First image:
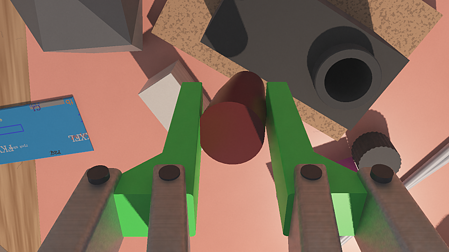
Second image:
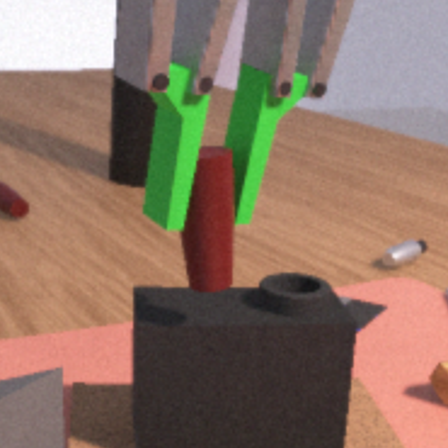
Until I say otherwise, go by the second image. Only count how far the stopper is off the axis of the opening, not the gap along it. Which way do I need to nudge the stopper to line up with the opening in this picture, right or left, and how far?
Right, 28.0 mm
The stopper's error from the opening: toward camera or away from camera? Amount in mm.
Toward camera, 26.6 mm.
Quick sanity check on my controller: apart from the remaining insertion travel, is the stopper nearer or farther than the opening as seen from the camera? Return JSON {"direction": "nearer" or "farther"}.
{"direction": "nearer"}
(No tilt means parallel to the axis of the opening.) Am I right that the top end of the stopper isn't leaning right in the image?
Yes
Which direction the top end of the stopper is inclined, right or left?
It is inclined to the left.
